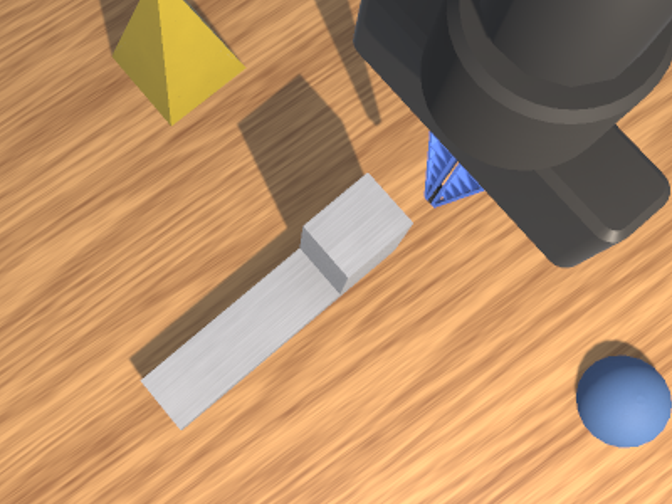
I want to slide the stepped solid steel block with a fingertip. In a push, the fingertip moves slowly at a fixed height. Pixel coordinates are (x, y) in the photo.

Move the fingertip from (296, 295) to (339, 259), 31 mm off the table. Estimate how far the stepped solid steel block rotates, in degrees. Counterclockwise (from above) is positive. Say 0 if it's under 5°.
0
